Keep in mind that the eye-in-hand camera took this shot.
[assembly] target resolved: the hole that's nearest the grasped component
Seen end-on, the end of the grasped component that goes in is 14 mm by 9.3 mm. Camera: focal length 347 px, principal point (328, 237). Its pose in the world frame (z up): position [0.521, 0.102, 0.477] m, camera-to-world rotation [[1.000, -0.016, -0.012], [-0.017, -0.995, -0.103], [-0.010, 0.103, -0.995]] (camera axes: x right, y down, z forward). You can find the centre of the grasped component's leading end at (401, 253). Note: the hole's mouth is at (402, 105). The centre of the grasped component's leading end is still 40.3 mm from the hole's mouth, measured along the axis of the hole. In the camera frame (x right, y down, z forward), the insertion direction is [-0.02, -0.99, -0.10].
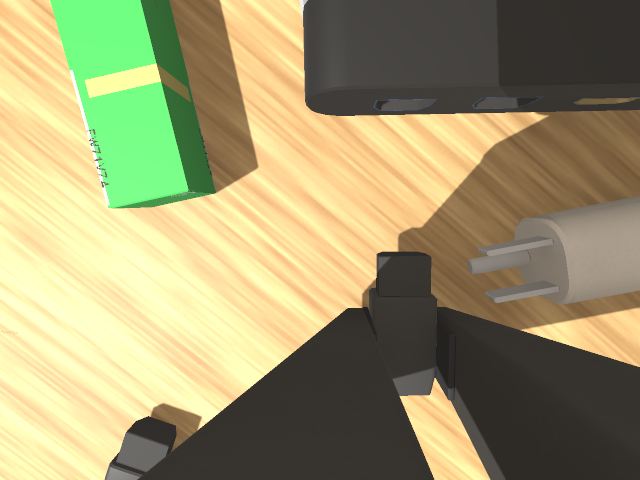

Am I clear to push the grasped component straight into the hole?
Yes. It's lined up and straight, so slide it straight in.
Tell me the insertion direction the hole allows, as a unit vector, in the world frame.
[0.00, 1.00, 0.00]
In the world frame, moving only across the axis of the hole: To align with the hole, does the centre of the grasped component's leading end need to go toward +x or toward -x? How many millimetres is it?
0.0 mm
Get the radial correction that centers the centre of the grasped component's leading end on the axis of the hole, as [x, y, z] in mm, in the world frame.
[0.0, 0.0, 0.1]
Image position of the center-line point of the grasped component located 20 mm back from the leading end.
(400, 322)
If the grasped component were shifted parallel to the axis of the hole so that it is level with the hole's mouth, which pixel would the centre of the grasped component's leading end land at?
(402, 105)
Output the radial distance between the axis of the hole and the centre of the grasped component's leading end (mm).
0.1 mm
